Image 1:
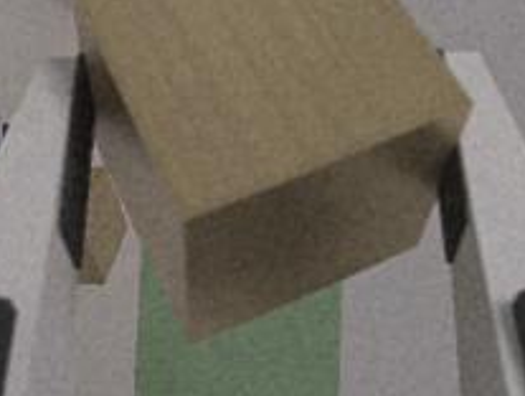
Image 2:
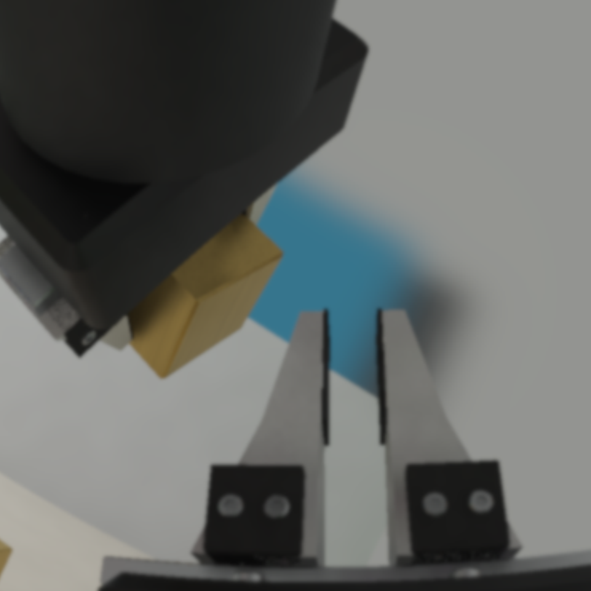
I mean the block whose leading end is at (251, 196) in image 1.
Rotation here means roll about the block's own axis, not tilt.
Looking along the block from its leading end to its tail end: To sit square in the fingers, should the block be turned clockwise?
No
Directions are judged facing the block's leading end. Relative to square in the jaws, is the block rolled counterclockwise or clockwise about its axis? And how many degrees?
25° clockwise
